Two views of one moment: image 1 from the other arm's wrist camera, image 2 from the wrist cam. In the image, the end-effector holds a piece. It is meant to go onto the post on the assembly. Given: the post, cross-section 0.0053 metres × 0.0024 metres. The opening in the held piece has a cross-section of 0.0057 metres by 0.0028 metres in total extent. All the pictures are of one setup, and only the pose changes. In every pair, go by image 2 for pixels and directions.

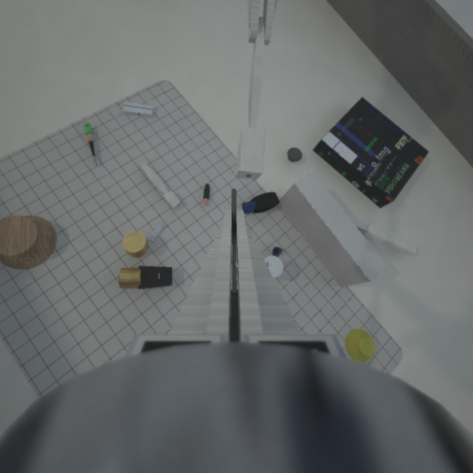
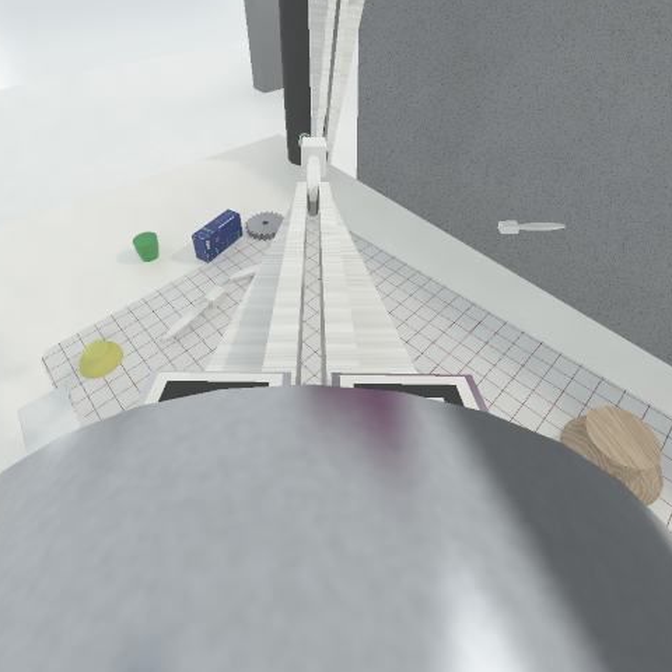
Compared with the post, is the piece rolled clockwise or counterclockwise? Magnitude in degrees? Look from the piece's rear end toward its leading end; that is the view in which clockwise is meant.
counterclockwise, 7°
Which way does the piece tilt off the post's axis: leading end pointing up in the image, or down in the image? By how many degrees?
up, 8°
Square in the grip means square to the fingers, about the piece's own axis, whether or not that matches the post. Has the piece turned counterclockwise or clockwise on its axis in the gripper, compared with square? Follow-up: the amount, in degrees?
0°
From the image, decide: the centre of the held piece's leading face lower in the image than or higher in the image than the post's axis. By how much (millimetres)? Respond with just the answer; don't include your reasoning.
higher, 3.4 mm
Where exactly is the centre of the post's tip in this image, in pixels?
(325, 156)
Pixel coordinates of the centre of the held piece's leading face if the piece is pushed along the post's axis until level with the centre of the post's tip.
(312, 150)

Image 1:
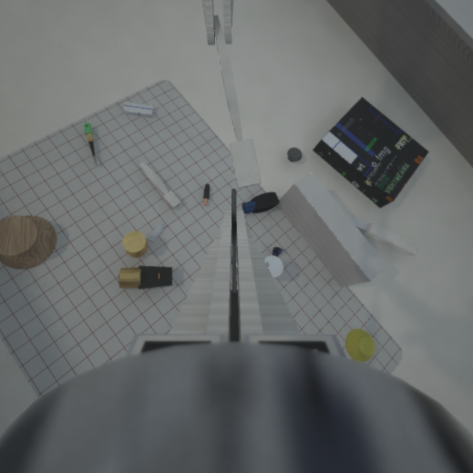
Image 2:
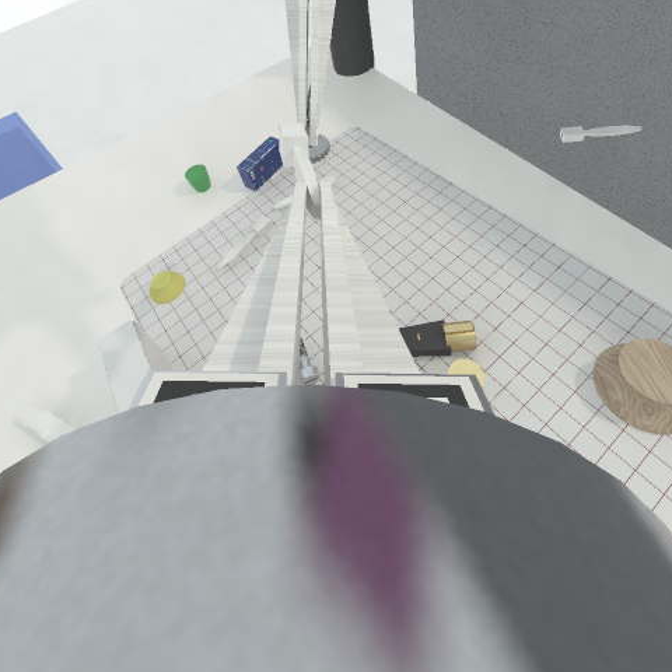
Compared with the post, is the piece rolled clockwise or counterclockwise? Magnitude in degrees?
0°
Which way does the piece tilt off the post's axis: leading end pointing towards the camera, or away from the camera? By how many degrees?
away, 3°
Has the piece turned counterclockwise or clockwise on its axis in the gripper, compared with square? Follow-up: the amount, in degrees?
0°
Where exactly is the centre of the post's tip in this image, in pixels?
(306, 137)
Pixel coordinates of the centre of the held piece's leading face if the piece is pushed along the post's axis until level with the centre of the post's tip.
(291, 136)

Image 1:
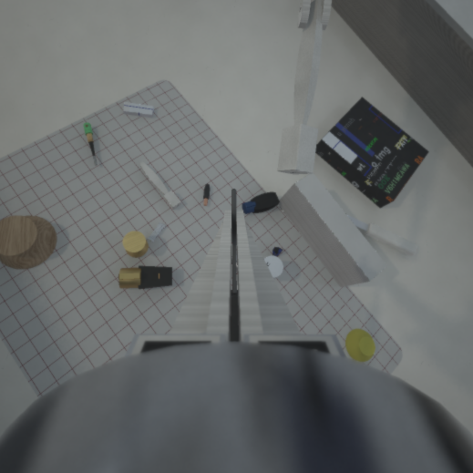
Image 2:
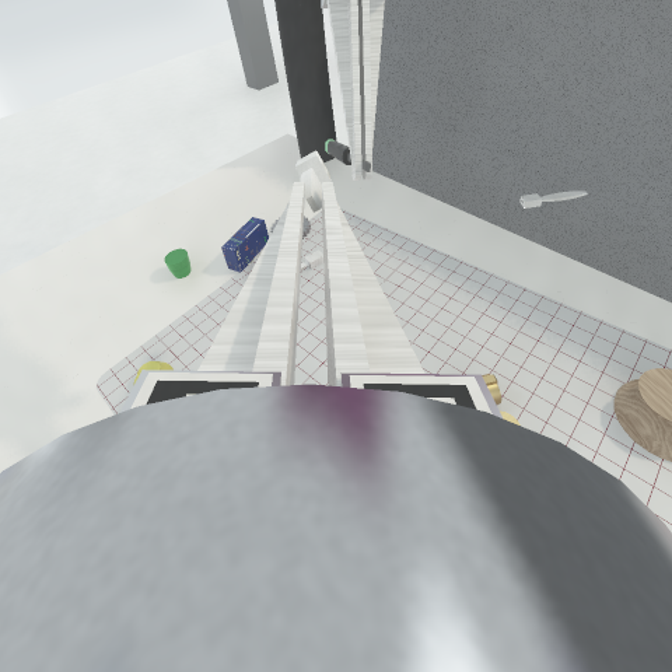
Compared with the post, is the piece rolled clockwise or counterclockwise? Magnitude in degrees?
counterclockwise, 29°
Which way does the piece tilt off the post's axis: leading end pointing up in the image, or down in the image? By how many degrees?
up, 1°
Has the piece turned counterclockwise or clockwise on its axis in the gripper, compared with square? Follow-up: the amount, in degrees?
counterclockwise, 30°
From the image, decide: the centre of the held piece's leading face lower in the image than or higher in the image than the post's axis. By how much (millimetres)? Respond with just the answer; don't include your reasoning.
higher, 1.2 mm
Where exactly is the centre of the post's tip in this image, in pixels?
(368, 167)
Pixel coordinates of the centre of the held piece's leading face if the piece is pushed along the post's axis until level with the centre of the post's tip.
(311, 166)

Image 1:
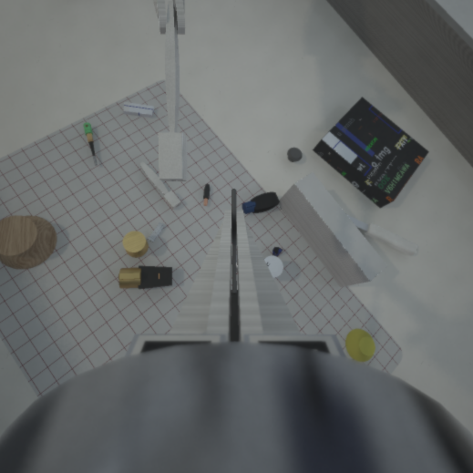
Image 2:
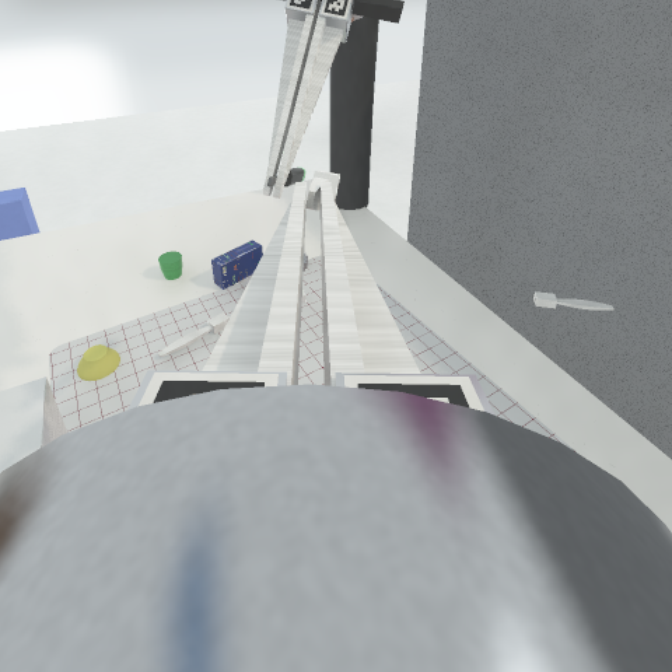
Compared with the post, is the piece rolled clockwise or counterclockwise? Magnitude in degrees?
counterclockwise, 1°
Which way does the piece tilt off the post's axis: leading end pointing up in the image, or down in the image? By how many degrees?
0°
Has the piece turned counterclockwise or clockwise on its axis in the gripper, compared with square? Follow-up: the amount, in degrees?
clockwise, 11°
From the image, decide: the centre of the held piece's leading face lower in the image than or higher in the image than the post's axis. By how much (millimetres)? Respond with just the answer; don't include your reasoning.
lower, 1.9 mm
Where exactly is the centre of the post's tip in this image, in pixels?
(270, 181)
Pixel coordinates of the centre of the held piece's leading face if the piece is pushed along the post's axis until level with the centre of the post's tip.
(327, 185)

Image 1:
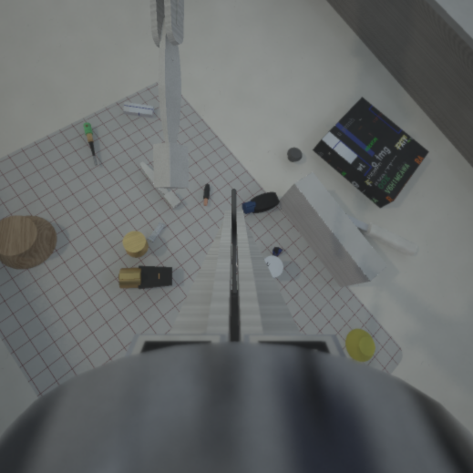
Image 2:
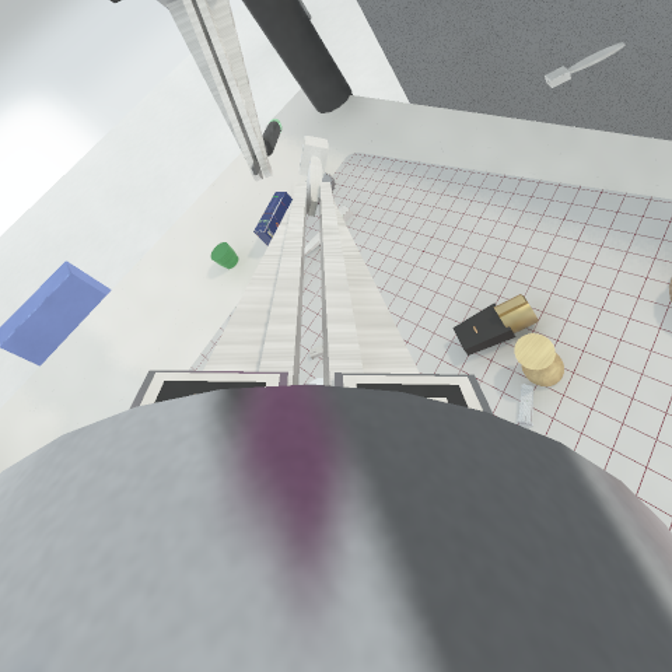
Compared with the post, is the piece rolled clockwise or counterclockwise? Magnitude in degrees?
clockwise, 32°
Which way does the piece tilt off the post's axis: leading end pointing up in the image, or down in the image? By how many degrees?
0°
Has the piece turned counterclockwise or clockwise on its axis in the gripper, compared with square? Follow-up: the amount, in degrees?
clockwise, 10°
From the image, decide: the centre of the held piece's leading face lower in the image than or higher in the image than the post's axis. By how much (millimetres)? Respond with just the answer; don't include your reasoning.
higher, 10.5 mm
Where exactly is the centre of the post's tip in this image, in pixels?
(254, 170)
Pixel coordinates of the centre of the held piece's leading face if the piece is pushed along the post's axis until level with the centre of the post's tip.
(313, 150)
